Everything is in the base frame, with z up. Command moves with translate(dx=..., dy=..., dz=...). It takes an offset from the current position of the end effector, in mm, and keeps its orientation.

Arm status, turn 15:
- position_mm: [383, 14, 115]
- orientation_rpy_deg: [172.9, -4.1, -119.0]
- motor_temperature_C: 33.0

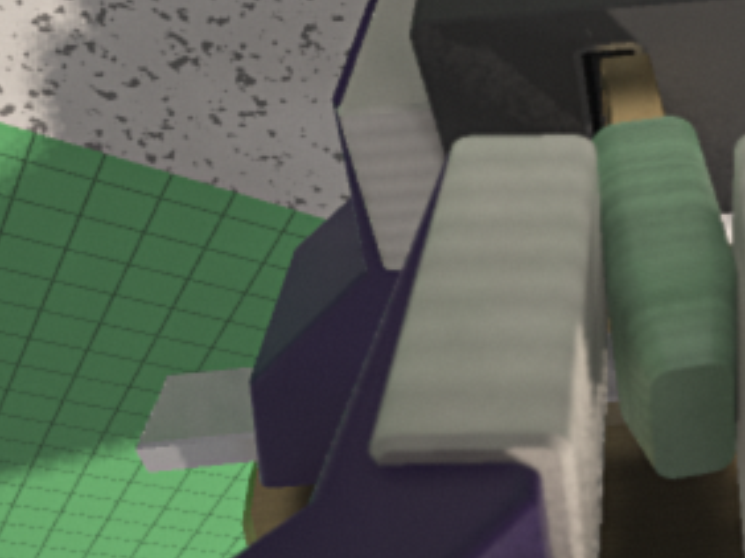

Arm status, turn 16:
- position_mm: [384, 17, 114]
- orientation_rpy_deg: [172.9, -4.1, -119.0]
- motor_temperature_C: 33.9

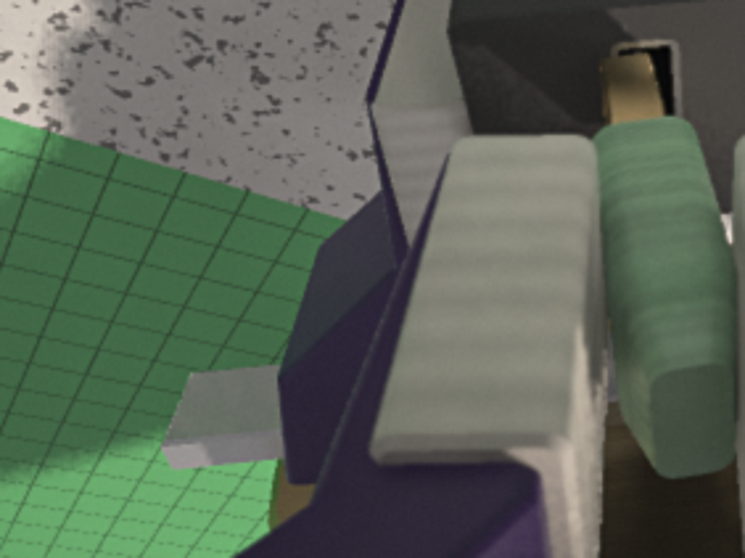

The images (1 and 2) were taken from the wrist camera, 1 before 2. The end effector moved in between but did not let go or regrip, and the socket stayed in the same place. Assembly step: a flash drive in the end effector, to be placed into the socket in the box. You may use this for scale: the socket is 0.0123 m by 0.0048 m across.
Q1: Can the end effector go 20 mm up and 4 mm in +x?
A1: translate(dx=4, dy=0, dz=20)
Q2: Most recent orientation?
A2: [172.9, -4.1, -119.0]
